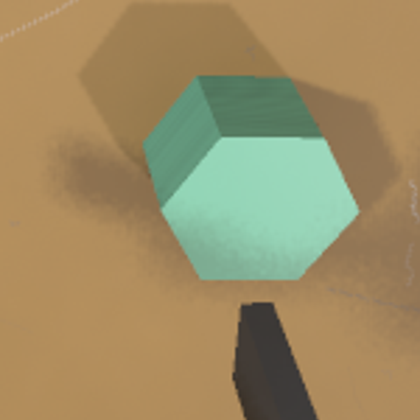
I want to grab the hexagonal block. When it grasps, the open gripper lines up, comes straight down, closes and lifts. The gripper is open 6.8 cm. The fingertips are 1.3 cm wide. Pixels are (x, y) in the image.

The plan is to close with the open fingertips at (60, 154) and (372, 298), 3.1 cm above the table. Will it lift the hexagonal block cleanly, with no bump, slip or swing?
No
